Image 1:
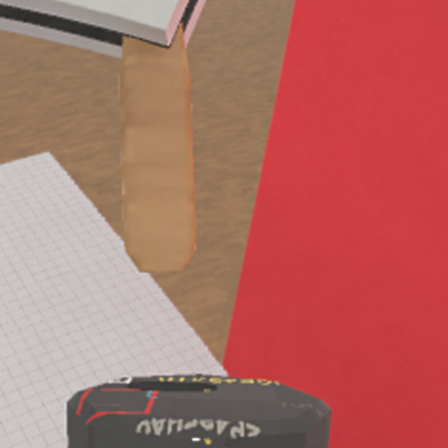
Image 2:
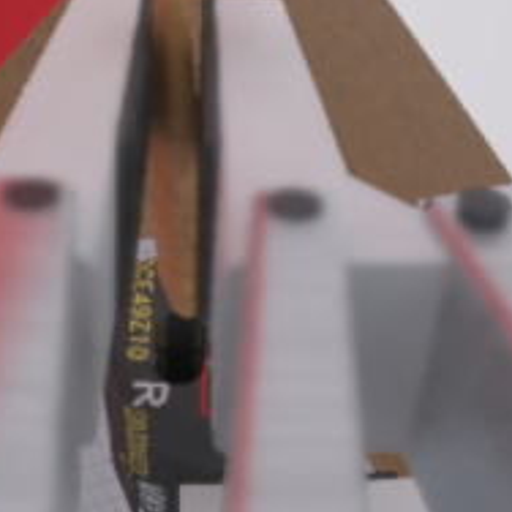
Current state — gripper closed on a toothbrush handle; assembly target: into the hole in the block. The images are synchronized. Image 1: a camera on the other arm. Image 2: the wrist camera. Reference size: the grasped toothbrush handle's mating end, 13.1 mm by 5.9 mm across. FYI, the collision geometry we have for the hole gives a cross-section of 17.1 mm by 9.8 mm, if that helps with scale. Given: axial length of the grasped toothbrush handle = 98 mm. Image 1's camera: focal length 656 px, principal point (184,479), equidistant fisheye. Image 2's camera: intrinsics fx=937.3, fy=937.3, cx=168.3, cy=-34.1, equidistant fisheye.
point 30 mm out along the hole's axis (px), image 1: (175,223)
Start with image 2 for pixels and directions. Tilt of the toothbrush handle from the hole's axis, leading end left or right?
right
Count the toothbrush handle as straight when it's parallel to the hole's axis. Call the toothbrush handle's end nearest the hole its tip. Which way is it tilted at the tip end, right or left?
right
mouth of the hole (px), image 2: (179,347)
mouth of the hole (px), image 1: (172,386)
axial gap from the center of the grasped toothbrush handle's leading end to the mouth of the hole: 21.2 mm
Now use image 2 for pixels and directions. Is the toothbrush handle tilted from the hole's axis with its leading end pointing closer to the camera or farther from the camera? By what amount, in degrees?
3° farther
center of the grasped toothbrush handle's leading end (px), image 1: (161,271)
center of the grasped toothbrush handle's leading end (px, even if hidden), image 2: (181,297)
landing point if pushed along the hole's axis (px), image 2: (180,357)
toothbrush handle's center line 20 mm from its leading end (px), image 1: (157,163)
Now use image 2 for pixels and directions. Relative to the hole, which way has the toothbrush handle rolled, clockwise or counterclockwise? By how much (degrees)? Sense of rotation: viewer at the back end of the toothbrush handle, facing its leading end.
22° counterclockwise
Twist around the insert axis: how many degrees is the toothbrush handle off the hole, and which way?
22°, counterclockwise
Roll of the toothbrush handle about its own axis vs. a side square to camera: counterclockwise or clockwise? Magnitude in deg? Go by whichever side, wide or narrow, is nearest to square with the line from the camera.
18° counterclockwise
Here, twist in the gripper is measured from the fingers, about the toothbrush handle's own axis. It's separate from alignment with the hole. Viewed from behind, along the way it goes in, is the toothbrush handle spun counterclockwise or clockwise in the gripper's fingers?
counterclockwise
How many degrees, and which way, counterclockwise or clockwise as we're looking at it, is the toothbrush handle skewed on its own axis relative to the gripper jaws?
22 degrees counterclockwise
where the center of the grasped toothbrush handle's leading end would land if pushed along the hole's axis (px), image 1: (159,386)
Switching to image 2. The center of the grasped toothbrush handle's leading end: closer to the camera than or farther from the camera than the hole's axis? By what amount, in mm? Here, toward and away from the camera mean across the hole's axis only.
2.3 mm closer
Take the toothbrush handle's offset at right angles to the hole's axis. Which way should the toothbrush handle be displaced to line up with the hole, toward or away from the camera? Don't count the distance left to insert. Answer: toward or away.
away
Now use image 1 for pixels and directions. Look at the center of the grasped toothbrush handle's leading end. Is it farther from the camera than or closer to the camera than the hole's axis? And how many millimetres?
0.1 mm closer
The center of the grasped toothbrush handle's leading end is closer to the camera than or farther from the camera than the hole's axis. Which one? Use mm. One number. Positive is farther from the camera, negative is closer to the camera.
-0.1
